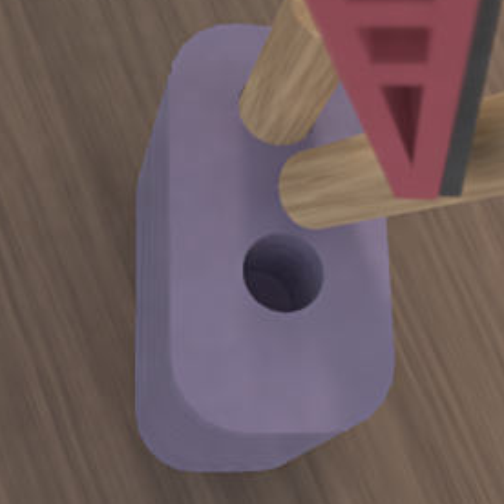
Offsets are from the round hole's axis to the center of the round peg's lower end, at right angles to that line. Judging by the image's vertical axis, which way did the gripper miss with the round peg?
Up
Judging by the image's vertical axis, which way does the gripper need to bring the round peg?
Down
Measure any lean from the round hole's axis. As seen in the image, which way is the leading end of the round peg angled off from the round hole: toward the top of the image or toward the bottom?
top
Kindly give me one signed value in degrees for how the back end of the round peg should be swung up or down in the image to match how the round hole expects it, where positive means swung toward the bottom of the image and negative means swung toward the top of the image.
-9°
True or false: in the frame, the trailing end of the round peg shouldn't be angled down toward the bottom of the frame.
True
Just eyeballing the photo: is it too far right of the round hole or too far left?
It's too far right.
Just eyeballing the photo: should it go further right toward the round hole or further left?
It should go further left.
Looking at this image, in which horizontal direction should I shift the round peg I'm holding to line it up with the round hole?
To the left.
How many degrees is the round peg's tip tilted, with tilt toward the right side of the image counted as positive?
-20°
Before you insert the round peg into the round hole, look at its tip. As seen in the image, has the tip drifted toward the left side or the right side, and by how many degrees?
The left side, 20 degrees
